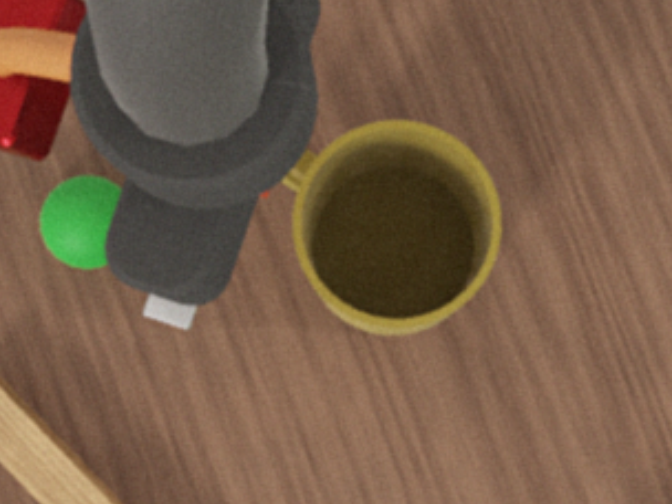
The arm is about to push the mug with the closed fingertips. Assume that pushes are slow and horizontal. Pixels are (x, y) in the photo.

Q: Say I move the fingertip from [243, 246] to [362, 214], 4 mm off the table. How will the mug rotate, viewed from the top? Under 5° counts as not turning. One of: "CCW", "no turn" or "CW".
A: CW
